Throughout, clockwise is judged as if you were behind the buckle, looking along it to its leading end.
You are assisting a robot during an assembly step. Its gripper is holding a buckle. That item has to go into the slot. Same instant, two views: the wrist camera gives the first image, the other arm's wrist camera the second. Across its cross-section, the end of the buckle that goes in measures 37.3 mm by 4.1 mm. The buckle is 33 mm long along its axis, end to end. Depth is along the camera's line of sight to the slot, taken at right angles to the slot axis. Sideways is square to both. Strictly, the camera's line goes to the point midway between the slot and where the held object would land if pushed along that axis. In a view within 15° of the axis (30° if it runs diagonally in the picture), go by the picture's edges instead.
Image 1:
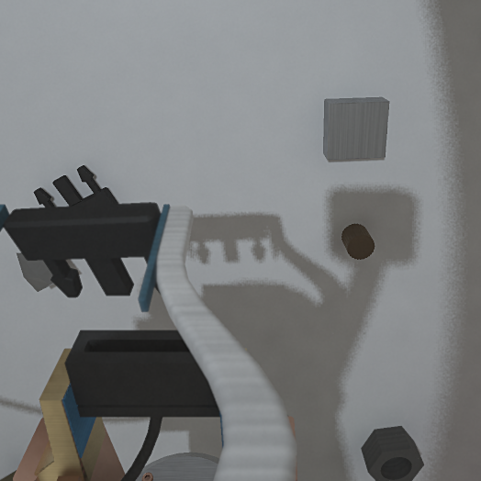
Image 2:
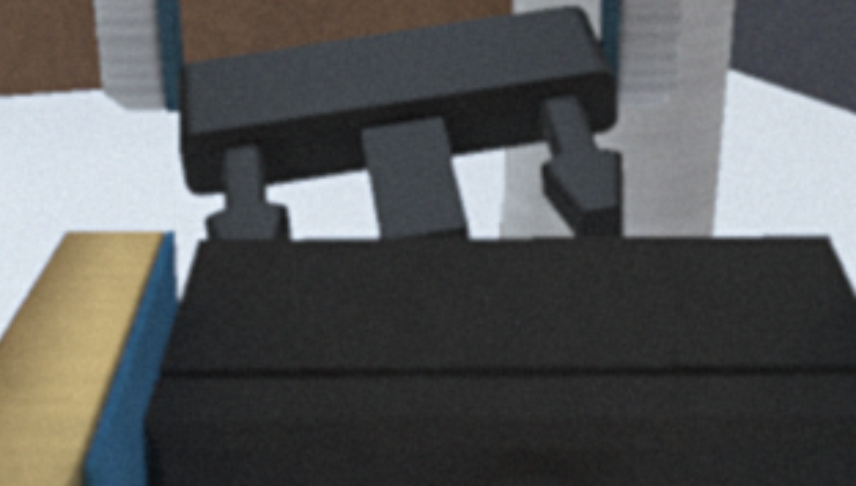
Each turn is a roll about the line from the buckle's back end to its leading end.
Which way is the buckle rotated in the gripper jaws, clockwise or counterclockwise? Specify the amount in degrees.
clockwise, 4.9°
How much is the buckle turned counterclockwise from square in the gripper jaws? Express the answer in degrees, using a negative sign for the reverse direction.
-4.9
